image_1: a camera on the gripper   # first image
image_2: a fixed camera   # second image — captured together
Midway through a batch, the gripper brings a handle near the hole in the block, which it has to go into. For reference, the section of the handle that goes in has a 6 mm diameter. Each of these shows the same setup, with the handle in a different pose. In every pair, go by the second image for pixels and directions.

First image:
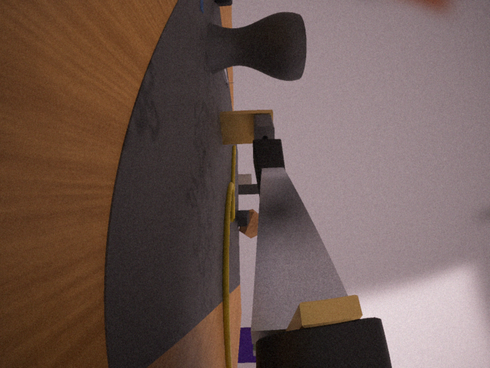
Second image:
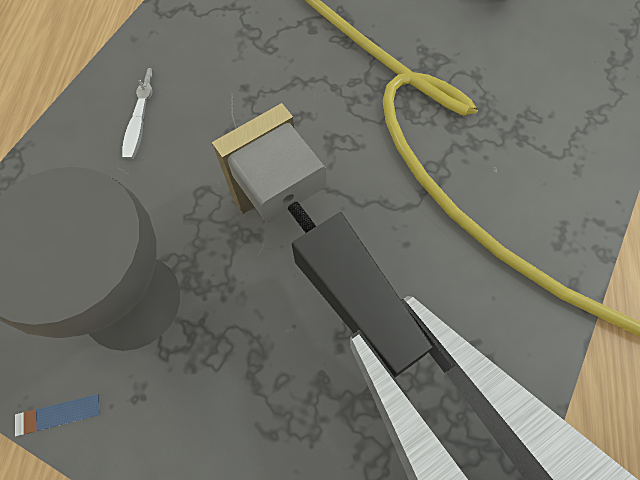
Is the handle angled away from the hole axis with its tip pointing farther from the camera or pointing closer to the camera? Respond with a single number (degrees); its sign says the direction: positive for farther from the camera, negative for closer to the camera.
0
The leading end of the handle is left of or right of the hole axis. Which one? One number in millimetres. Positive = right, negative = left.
0.0
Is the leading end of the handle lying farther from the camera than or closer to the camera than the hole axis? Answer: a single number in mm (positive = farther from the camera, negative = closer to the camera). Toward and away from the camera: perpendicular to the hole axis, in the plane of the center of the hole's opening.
0.1
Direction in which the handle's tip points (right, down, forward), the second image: [-0.57, -0.75, 0.34]

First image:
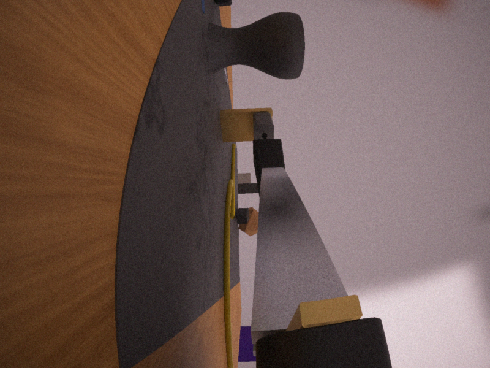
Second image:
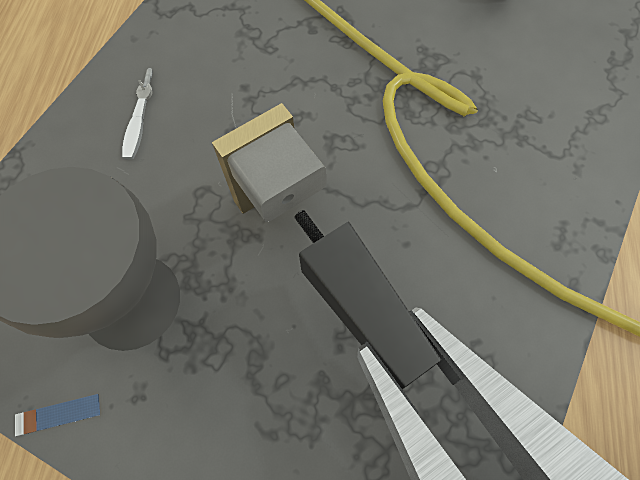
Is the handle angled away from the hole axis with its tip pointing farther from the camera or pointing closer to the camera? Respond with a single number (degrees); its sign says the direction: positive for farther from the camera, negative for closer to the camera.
0
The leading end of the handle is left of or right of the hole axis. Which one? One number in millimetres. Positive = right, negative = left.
0.1
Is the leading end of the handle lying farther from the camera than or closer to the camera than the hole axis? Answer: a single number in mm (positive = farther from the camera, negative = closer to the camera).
-0.1
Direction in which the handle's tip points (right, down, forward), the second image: [-0.56, -0.76, 0.33]

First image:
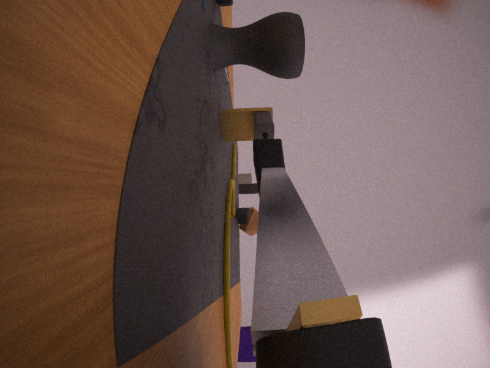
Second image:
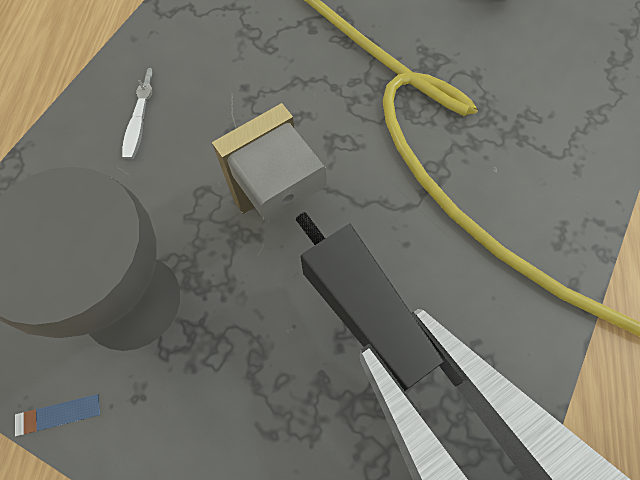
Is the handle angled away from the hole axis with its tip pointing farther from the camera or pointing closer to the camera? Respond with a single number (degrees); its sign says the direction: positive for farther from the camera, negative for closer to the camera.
0
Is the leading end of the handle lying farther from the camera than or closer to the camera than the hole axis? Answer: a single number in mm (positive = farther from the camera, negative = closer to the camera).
0.2
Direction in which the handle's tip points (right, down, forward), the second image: [-0.57, -0.75, 0.34]
